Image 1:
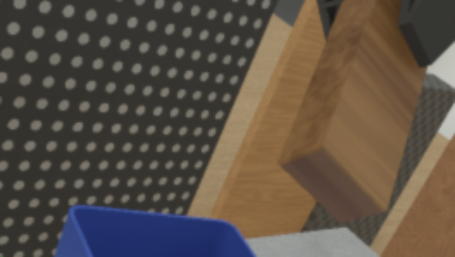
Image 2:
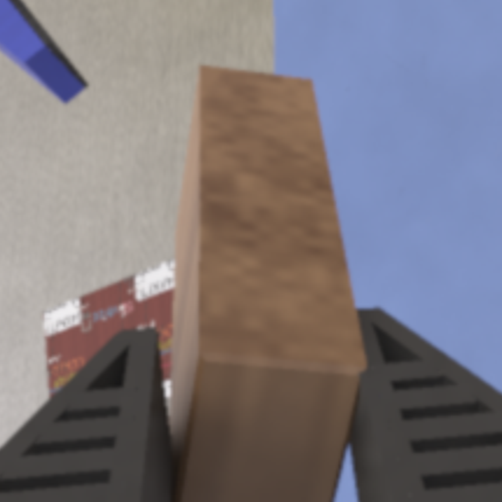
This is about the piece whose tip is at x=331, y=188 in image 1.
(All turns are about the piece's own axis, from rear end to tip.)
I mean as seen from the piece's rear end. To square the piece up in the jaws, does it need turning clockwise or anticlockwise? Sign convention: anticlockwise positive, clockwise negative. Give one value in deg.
12

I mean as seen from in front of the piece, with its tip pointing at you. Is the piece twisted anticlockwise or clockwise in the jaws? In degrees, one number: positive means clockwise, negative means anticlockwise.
-12

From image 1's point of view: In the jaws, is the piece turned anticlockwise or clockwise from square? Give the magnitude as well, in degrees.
12 deg anticlockwise

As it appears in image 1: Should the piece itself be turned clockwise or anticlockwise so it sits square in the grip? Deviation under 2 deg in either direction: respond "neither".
clockwise
